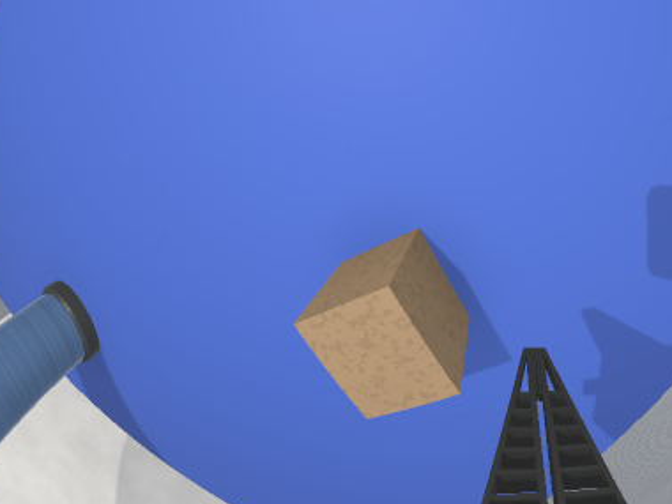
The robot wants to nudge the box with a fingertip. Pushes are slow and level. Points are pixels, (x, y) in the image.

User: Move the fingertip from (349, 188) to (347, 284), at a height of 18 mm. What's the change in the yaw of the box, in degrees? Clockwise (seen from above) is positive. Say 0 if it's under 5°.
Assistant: -17

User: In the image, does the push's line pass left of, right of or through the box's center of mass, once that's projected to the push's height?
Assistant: Left of it

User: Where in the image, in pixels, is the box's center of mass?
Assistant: (392, 321)

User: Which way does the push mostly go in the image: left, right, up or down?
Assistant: down
